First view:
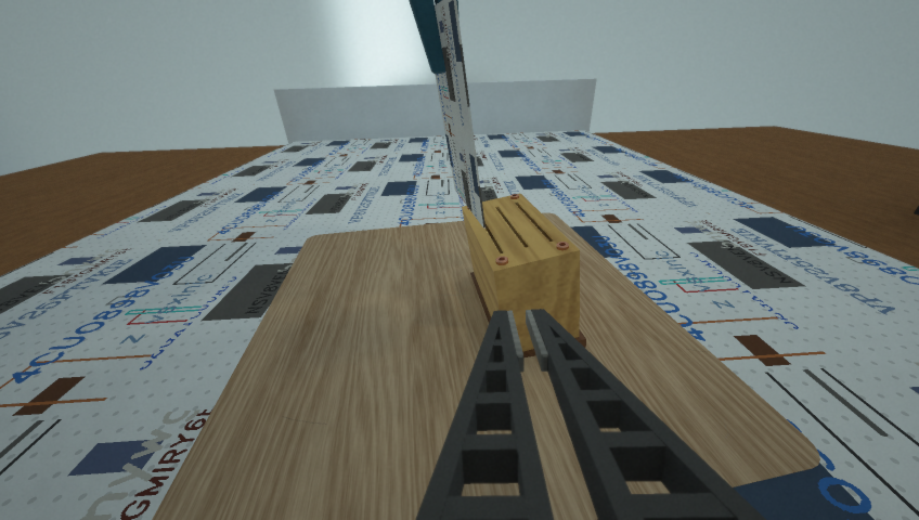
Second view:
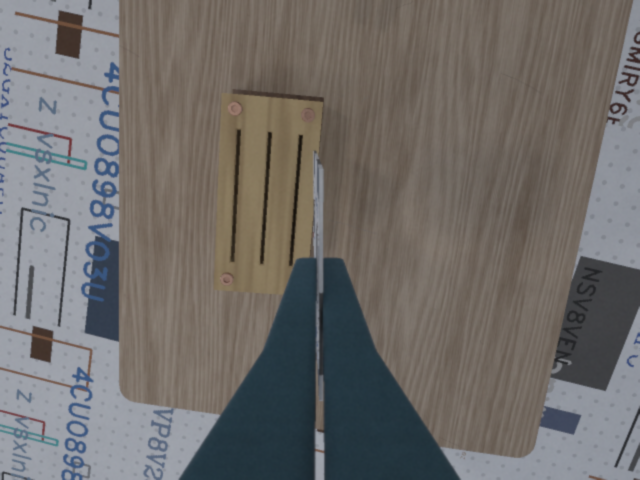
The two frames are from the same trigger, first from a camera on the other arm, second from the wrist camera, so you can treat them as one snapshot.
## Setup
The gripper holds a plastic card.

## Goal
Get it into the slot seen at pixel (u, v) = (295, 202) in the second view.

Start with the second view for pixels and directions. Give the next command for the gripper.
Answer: Tilt the plastic card's back end 2° down in the image, pivoting on its tip. Turn it 5° clockwise, as seen from its back end. Move the plastic card 7.4 mm left and 4.8 mm up in the image. Then push it straight in.

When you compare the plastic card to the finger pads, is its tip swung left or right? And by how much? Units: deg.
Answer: 1° left
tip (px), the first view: (468,206)
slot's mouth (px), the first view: (487,229)
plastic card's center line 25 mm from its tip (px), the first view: (461,159)
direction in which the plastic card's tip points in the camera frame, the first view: [0.14, 0.83, 0.54]
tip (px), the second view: (314,221)
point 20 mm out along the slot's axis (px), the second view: (295,212)
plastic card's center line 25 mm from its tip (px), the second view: (316,234)
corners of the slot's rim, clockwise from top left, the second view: (298,136), (302,137), (292,264), (288,264)
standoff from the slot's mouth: 13.4 mm
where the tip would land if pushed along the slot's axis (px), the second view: (313,214)
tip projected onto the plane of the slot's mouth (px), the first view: (472,229)
